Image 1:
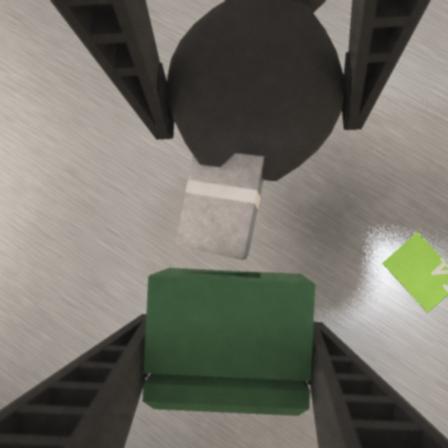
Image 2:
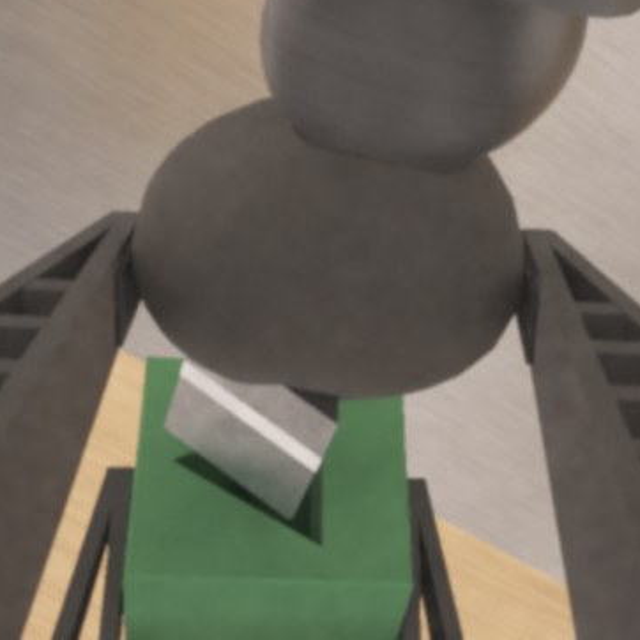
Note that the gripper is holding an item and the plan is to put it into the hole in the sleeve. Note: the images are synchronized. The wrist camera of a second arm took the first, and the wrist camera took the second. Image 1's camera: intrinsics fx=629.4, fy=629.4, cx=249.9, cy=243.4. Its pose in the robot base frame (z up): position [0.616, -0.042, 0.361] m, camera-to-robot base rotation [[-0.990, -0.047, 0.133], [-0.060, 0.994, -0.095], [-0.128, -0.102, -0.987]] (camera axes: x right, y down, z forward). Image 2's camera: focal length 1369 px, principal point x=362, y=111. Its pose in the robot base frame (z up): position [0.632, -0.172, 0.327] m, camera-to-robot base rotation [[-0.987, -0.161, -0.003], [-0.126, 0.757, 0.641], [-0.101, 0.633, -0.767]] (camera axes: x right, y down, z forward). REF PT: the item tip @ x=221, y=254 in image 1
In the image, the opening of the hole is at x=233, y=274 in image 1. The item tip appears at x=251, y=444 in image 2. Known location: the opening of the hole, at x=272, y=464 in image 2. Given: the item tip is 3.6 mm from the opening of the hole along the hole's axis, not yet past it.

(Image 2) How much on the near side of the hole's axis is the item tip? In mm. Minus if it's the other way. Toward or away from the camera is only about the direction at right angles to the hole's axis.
0.0

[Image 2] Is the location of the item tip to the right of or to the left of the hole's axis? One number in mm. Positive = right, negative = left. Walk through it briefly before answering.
Tip at x=251, y=444, hole at x=272, y=464
Gap along the axis ≈ 3.6 mm
Pushed straight in, it lands at x=249, y=461
Its miss has a component of 23.4 px left
Scale that way ≈ 9.33 px/mm
Offset = 23.4 / 9.33 = 2.5 mm
Final answer: -2.5

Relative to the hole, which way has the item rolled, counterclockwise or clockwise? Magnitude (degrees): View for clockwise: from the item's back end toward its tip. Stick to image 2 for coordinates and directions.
3° clockwise

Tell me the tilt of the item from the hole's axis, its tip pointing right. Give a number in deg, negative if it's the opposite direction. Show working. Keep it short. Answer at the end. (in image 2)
Tip at x=251, y=444
50 mm back along its center line: x=382, y=130
If it were straight, that would be at x=287, y=122
The difference has a component of 95.7 px right
At about 12.57 px/mm, that's 95.7 / 12.57 = 7.6 mm
Its back end leans asin(7.6 / 50) = 9° that way, so its tip points left
Final answer: -9

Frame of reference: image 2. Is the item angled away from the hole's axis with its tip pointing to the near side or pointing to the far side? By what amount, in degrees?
1° to the near side
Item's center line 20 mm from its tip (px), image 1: x=242, y=154
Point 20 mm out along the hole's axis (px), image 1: x=238, y=171
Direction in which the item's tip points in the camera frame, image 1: [-0.20, 0.98, 0.00]
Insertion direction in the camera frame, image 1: [-0.05, 1.00, 0.01]
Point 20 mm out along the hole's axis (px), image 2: x=286, y=361
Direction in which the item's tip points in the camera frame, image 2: [-0.27, 0.67, 0.69]
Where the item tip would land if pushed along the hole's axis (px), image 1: x=221, y=273
